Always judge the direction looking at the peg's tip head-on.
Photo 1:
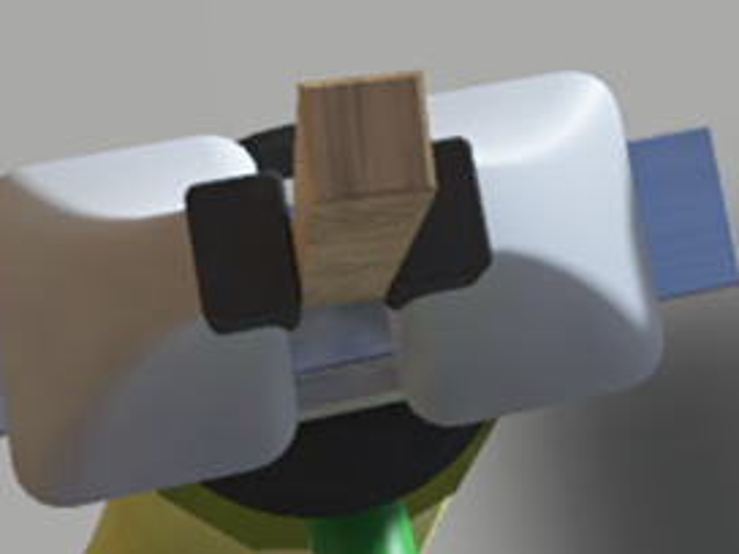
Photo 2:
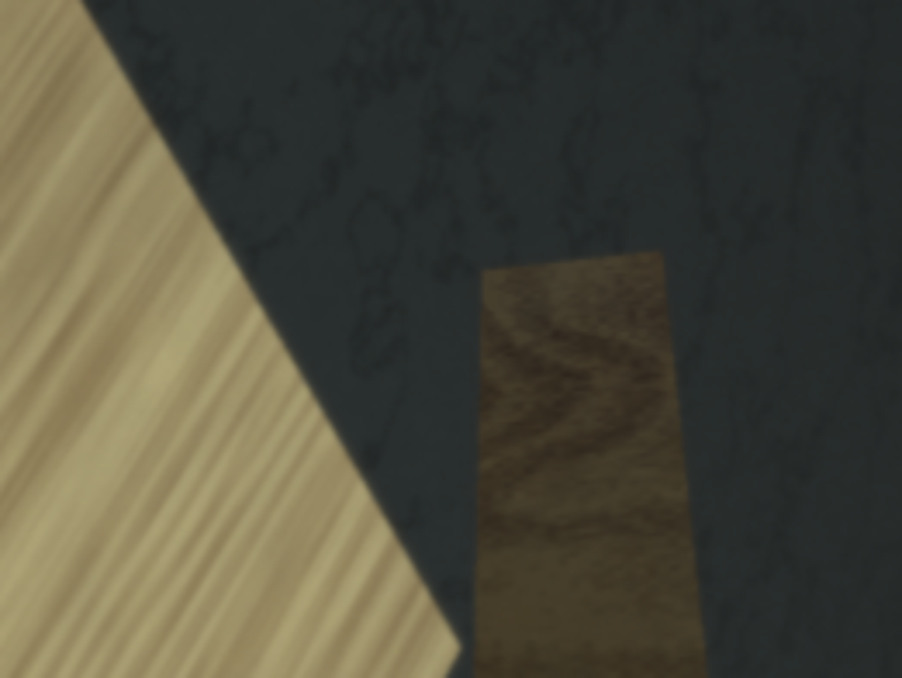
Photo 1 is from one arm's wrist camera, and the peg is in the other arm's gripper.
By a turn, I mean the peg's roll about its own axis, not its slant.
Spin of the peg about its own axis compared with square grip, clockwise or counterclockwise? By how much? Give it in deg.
clockwise, 4°
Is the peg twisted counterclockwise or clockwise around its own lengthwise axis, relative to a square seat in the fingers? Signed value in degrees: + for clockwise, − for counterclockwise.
+4
